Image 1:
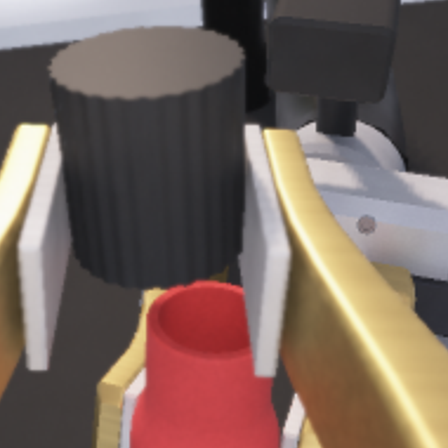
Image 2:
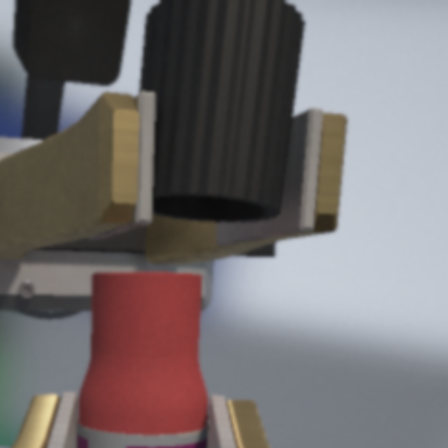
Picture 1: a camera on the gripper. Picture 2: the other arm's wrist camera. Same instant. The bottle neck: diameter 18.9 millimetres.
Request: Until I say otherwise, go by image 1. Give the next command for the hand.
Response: Swing the held lid's rear end 5 deg right, pivoting on its leading end. Shift the held lid 0.0081 m right and 0.0045 m toward the camera. Then push it straight on.
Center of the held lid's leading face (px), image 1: (158, 238)
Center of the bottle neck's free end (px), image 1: (212, 318)
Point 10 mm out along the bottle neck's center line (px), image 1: (216, 259)
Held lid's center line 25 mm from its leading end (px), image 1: (146, 72)
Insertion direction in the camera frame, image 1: [0.00, 0.87, 0.50]
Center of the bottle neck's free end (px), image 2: (146, 273)
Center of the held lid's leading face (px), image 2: (203, 209)
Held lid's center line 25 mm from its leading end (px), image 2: (222, 39)
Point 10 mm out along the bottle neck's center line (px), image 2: (148, 211)
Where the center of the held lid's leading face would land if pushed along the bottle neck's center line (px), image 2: (200, 274)
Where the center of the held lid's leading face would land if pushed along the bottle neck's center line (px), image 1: (157, 296)
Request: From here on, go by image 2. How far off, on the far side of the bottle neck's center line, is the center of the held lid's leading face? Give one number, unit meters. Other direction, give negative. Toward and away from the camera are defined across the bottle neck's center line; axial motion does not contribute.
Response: -0.0019
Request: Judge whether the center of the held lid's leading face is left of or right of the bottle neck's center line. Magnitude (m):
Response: Right, 0.0090 m
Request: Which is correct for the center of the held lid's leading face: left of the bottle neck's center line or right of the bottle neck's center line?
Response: Right
